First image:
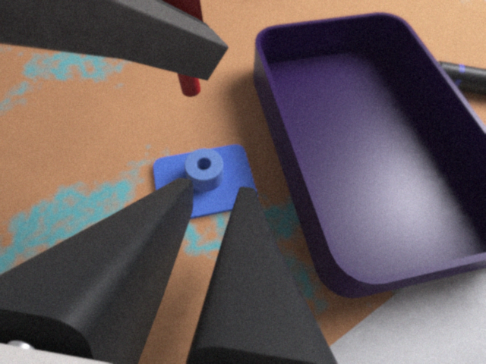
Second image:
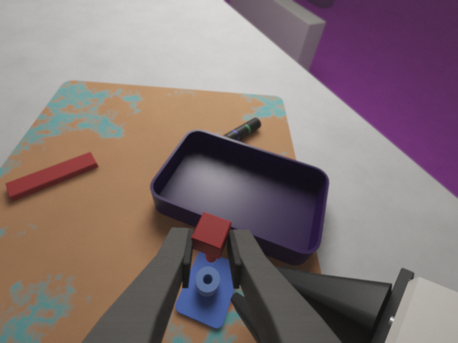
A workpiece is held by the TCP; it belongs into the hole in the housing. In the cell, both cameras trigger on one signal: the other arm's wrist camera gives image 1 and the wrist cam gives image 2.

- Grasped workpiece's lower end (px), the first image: (191, 89)
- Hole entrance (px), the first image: (203, 163)
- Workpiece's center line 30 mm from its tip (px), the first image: (172, 5)
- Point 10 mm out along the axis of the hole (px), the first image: (201, 151)
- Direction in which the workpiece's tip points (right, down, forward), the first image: [0.03, 0.49, 0.87]
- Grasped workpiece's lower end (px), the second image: (211, 256)
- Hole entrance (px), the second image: (207, 279)
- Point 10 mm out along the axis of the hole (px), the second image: (208, 275)
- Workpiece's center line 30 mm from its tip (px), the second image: (211, 237)
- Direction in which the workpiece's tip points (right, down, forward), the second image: [-0.06, 0.59, 0.81]
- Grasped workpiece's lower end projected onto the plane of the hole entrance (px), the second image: (209, 280)
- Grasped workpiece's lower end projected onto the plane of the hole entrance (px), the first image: (203, 165)
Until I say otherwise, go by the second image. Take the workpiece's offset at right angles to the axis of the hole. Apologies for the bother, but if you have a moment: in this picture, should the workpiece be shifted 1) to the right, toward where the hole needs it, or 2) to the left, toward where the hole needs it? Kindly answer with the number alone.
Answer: 2
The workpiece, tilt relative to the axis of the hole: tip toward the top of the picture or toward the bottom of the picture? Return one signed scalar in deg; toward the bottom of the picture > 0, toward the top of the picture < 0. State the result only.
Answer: -2
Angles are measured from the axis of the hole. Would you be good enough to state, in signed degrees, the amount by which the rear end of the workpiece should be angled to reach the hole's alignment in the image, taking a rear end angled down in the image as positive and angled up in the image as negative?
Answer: -2°
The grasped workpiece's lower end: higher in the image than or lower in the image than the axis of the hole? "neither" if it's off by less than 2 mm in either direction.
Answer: neither
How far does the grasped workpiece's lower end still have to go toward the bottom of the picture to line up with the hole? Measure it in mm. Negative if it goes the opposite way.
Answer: -1
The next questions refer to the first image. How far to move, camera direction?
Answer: 1 mm away from the camera.
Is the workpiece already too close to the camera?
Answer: Yes
